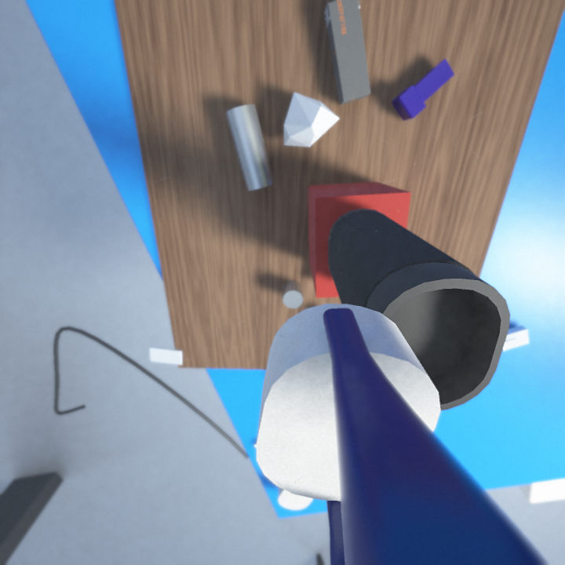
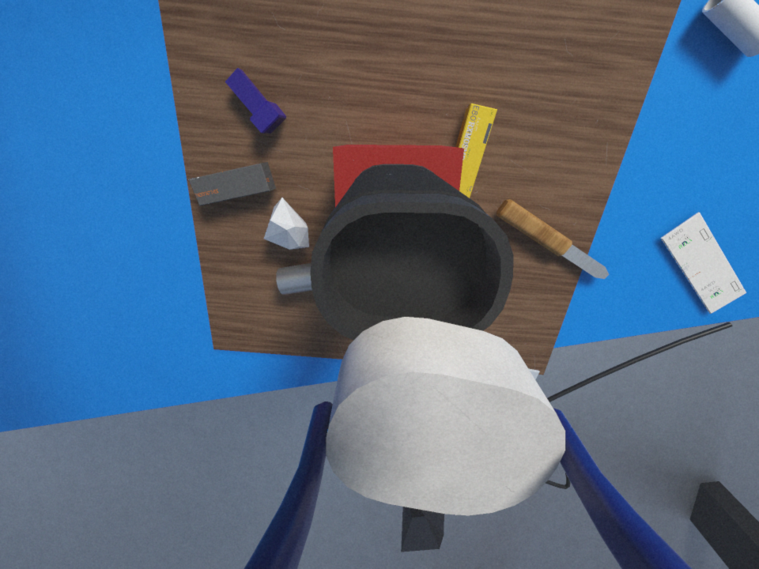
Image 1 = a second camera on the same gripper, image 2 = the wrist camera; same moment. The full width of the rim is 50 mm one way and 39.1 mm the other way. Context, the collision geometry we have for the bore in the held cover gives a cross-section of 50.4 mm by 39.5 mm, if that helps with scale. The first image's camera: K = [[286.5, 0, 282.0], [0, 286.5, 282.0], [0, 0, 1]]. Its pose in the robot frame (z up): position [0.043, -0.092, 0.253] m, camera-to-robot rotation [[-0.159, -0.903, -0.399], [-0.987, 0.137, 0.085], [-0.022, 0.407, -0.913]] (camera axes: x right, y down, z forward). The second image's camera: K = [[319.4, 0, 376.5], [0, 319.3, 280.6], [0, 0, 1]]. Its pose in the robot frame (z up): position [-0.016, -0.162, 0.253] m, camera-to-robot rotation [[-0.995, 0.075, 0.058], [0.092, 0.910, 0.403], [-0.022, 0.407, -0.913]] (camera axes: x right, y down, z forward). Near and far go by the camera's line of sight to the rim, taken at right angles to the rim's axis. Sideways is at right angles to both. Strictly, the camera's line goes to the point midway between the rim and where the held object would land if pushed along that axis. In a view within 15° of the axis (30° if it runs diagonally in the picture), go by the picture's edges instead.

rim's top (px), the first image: [436, 353]
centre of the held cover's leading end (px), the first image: [331, 376]
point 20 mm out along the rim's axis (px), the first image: [475, 404]
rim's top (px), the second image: [410, 281]
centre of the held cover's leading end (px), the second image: [430, 385]
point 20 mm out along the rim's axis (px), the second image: [418, 324]
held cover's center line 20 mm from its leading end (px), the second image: [442, 446]
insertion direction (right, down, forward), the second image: [0.02, -0.41, 0.91]
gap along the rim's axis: 0.6 mm
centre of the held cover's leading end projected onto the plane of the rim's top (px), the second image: [430, 383]
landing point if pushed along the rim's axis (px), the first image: [331, 375]
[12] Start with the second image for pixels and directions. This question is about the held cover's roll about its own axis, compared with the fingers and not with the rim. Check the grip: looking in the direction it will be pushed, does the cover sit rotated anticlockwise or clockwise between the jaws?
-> It sits rotated clockwise between the jaws.
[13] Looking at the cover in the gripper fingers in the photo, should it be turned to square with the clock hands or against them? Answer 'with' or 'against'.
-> against
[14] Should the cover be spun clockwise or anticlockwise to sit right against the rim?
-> anticlockwise
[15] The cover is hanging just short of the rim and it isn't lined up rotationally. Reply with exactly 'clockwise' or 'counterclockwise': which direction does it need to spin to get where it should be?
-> counterclockwise
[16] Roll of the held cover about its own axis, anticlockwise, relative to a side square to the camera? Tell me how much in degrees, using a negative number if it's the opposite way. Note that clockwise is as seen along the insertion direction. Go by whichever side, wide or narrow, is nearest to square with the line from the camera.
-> -26
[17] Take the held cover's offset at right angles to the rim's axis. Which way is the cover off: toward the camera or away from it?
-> Away from the camera, 33.2 mm.
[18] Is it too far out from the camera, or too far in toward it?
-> Too far out from the camera, 33.2 mm.
